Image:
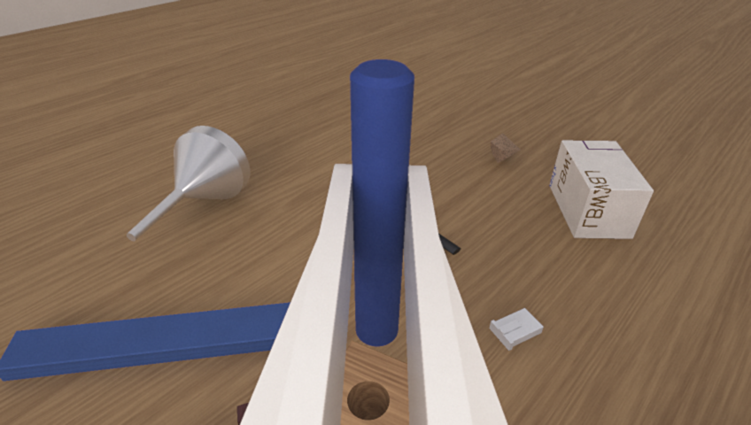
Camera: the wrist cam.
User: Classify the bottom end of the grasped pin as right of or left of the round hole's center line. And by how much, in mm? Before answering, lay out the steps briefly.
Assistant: Tip at x=376, y=331, round hole at x=368, y=399
Gap along the axis ≈ 24.8 mm
Pushed straight in, it lands at x=376, y=394
Its miss has a component of 8.1 px right
Scale that way ≈ 3.97 px/mm
Offset = 8.1 / 3.97 = 2.0 mm
Final answer: right, 2.0 mm
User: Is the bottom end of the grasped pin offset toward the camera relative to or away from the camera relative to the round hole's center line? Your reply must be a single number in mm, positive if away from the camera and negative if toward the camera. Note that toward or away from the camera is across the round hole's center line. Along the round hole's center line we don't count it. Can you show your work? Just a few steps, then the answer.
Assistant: Tip at x=376, y=331, round hole at x=368, y=399
Gap along the axis ≈ 24.8 mm
Pushed straight in, it lands at x=376, y=394
Its miss has a component of 5.8 px away from the camera
Scale that way ≈ 3.64 px/mm
Offset = 5.8 / 3.64 = 1.6 mm
Final answer: 1.6
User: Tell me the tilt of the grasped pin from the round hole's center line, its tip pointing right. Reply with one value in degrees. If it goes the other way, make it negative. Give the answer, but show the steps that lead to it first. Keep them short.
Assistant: Tip at x=376, y=331
50 mm back along its center line: x=381, y=129
If it were straight, that would be at x=378, y=129
The difference has a component of 2.8 px right
At about 6.37 px/mm, that's 2.8 / 6.37 = 0.4 mm
Its tail end leans asin(0.4 / 50) = 0° that way
Final answer: 0
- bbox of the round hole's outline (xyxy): [347, 381, 389, 420]
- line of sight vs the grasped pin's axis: 38°
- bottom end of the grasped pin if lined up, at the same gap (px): x=367, y=337
